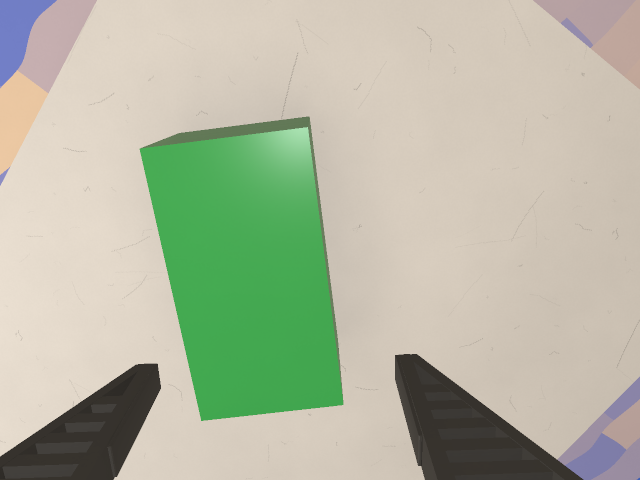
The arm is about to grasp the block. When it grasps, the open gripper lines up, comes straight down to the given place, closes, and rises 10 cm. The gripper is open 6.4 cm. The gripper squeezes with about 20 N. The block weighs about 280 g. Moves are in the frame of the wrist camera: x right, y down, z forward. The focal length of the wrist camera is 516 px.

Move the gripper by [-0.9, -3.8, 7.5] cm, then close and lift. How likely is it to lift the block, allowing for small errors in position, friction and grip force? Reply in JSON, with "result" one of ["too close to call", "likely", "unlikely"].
{"result": "too close to call"}

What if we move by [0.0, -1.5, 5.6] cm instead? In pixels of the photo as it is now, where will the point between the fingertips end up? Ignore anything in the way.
[289, 295]

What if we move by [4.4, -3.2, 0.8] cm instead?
[431, 253]

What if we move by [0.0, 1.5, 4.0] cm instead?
[286, 385]

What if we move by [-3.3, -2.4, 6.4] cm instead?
[206, 270]
